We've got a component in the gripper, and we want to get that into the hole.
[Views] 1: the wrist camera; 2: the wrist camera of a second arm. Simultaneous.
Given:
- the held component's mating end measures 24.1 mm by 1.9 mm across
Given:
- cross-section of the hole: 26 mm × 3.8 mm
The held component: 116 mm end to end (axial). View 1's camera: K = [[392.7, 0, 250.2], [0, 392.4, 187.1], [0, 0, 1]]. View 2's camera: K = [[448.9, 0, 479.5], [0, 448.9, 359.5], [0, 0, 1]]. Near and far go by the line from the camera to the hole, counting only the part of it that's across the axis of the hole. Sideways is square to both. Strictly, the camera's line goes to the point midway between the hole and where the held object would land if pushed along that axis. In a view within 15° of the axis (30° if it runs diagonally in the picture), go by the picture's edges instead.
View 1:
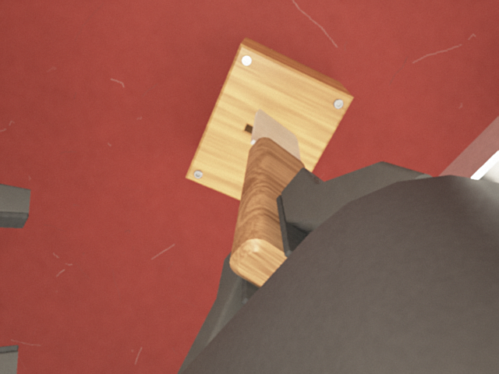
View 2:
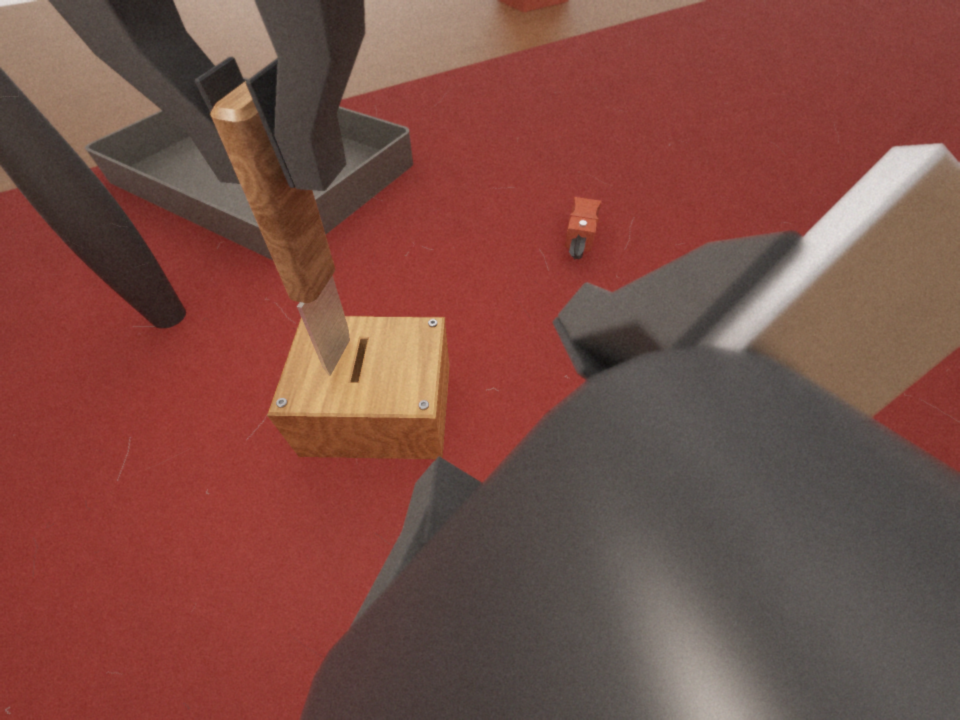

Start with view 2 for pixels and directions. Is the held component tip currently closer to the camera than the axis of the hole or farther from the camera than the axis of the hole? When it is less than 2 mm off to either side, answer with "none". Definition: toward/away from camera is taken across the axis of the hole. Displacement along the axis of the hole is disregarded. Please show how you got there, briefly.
View 2: leading end at (339, 357), hole at (359, 358)
View 1: leading end at (277, 122), hole at (269, 138)
Let g be the gap along the axis, d the offset away from view 2's camera, and s the offset to the right in view 2
s ≈ -8.1 mm
In view 2 it looks 3.5 mm out along the axis: 0.64 g + 0.77 d + 0.02 s = 3.5
In view 1 it looks 3.8 mm across the axis (right is positive): 1.0 d + 0.04 s = 3.8
Solving: g = 0.8 mm, d = 4.1 mm
Answer: farther
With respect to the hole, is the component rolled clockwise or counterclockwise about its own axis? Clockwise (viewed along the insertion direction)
clockwise
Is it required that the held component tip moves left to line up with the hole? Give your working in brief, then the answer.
Leading end at (339, 357), hole at (359, 358)
Gap along the axis ≈ 0.8 mm
Pushed straight in, it lands at (340, 358)
Its miss has a component of 17.7 px left
Scale that way ≈ 2.18 px/mm
Offset = 17.7 / 2.18 = 8.1 mm
Answer: no
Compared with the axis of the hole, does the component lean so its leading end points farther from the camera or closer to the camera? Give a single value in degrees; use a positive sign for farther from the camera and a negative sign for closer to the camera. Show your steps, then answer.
If it were straight, the component would be seen about 41° from end-on
It's seen about 40° from end-on
Its rear end leans 41 - 40 = 1° closer to the camera, so its leading end points farther from the camera
Answer: 1
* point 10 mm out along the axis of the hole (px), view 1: (269, 144)
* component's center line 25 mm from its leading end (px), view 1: (277, 140)
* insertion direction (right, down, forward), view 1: [0.04, -0.42, 0.91]
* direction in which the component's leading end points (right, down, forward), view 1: [0.06, -0.45, 0.89]
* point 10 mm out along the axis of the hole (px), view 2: (354, 345)
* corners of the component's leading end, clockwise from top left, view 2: (348, 340), (350, 340), (330, 376), (328, 375)
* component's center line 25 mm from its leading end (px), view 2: (327, 322)
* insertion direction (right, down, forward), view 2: [0.00, 0.60, 0.80]
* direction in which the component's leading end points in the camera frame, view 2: [-0.04, 0.60, 0.80]
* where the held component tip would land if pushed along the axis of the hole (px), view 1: (277, 122)
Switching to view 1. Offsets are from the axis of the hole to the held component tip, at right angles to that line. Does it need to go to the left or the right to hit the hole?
left
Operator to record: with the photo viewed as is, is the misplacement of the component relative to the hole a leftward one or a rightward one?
Rightward
